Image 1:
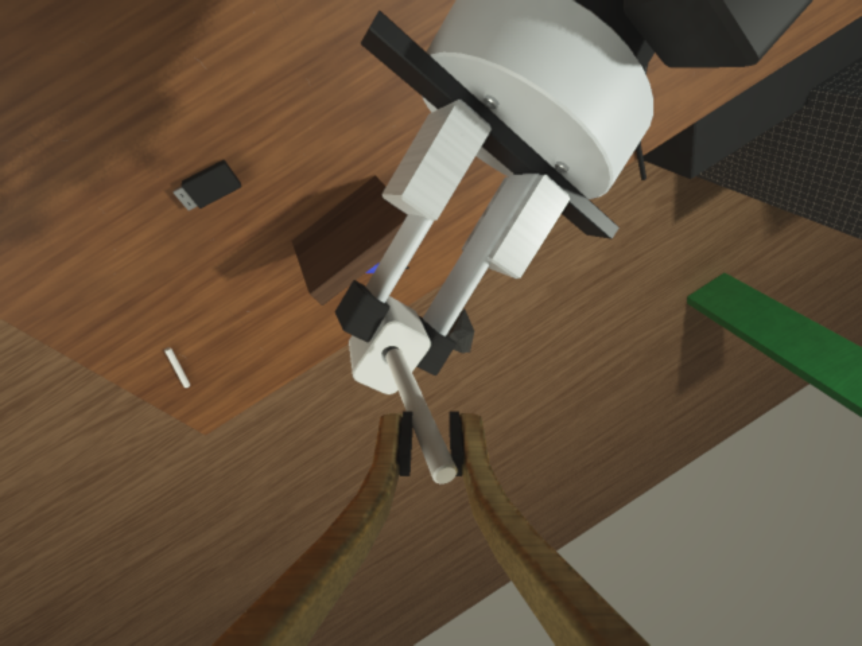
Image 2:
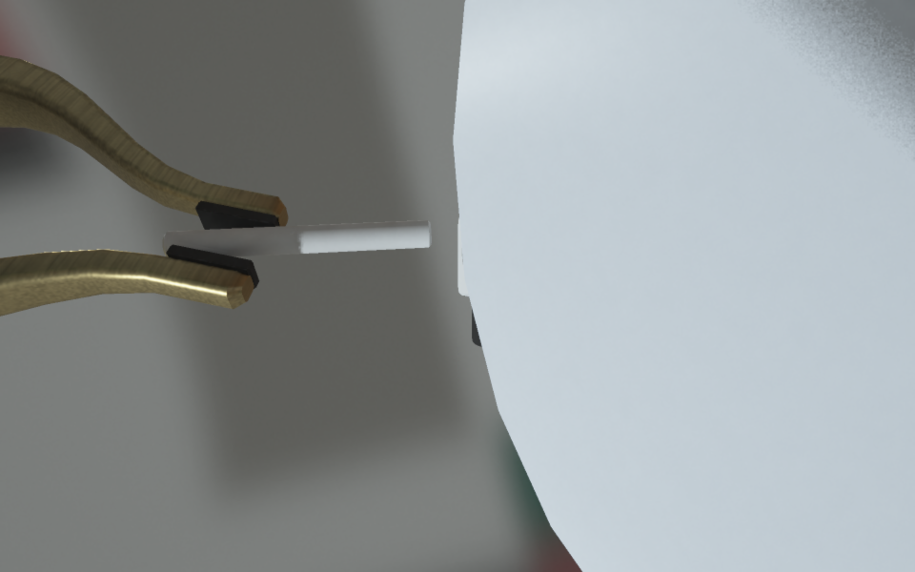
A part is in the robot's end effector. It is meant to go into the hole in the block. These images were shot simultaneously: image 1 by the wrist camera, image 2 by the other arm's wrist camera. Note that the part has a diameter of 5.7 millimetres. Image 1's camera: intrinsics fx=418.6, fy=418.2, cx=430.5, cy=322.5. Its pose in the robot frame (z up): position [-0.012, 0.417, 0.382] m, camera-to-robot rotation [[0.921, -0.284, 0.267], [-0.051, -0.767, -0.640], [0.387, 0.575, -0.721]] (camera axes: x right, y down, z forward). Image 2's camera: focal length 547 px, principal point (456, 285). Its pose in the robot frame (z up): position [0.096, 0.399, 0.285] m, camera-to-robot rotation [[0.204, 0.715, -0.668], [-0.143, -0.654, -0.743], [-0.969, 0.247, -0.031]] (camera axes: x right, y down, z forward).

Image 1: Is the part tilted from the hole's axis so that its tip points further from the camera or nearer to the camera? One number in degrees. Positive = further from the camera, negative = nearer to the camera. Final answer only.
-1

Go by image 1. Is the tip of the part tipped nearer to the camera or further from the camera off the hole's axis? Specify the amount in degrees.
1° nearer

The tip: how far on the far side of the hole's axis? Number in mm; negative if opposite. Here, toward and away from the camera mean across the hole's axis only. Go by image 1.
-4

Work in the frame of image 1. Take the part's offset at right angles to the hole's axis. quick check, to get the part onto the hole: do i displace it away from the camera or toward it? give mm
away from the camera, 4 mm

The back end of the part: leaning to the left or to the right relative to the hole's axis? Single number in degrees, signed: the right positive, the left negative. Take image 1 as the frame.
4

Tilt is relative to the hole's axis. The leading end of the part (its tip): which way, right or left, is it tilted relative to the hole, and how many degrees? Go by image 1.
Left, 4°
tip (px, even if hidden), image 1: (394, 355)
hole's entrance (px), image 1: (391, 355)
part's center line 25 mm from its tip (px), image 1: (413, 401)
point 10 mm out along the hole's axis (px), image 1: (395, 370)
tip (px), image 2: (430, 233)
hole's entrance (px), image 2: (463, 246)
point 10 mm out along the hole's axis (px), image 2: (417, 246)
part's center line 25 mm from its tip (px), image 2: (308, 239)
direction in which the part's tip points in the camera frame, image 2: [0.99, -0.06, 0.12]
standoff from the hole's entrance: 7 mm
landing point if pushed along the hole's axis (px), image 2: (465, 233)
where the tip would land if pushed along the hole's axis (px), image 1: (391, 344)

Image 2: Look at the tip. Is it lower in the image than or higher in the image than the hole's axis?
higher
